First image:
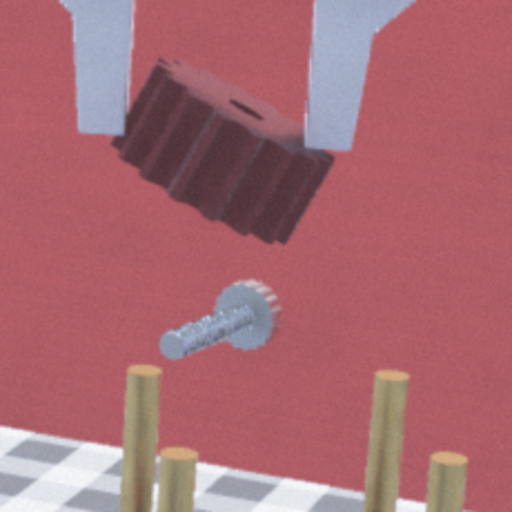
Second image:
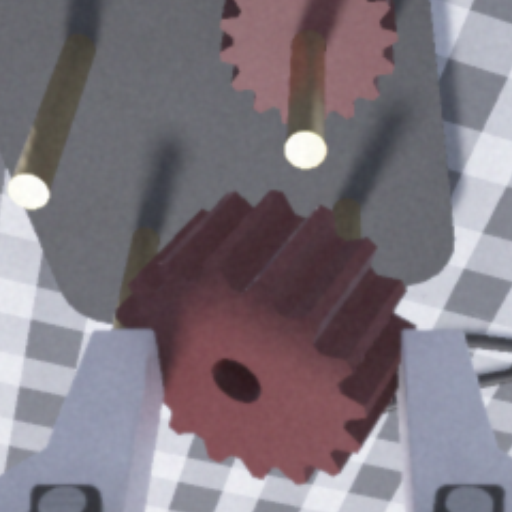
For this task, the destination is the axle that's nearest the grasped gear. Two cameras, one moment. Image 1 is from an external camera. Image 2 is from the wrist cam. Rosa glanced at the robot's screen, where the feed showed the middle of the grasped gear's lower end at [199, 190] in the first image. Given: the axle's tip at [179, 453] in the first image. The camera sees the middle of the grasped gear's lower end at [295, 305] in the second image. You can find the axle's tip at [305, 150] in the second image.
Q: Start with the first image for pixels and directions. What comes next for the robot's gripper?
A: Swing the grasped gear's tail end 26° left, pivoting on its leading end. Shift the grasped gear 6.4 mm away from the camera. Then guide it straight on.
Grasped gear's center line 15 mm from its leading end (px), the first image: [245, 112]
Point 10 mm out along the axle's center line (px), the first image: [182, 398]
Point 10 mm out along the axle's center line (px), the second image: [304, 183]
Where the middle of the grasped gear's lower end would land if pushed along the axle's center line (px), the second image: [301, 115]
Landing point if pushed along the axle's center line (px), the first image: [180, 465]
